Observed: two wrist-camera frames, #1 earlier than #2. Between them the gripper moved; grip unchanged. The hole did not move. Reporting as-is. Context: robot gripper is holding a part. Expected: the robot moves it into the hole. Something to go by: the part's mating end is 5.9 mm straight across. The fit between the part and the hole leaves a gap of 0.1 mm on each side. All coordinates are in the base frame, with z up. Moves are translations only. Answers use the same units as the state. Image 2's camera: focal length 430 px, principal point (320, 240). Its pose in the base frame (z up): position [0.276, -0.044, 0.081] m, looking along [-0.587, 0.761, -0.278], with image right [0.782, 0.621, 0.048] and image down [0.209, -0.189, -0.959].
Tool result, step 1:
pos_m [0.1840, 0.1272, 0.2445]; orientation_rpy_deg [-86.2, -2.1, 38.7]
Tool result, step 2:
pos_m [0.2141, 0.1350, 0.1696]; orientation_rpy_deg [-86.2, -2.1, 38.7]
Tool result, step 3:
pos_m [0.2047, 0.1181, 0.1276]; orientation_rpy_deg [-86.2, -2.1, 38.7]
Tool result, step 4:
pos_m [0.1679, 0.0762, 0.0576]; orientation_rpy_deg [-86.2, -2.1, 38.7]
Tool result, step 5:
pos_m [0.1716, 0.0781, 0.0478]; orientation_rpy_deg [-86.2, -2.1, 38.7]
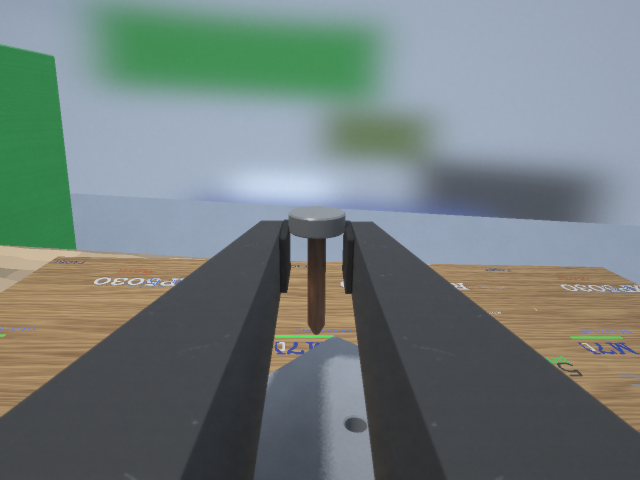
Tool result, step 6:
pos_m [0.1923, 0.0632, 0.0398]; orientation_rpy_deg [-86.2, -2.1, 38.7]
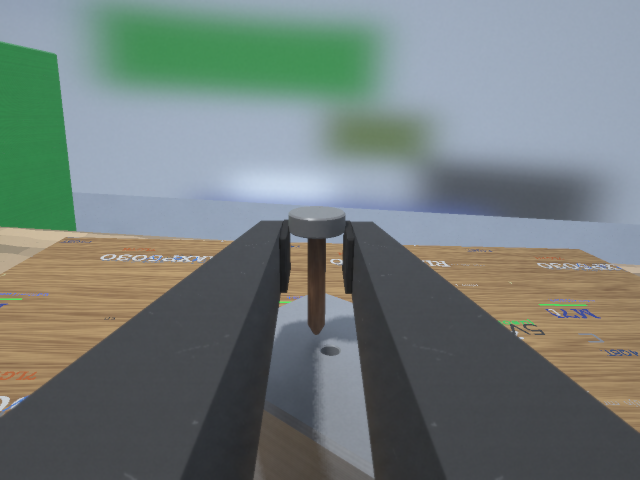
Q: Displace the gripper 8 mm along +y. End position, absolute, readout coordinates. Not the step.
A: [0.1923, 0.0712, 0.0398]
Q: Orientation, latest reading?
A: [-86.2, -2.1, 38.7]
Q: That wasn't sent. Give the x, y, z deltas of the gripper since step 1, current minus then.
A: [0.0083, -0.0640, -0.2047]
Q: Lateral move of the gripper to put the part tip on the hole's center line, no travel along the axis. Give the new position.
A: [0.2006, 0.0602, 0.0398]
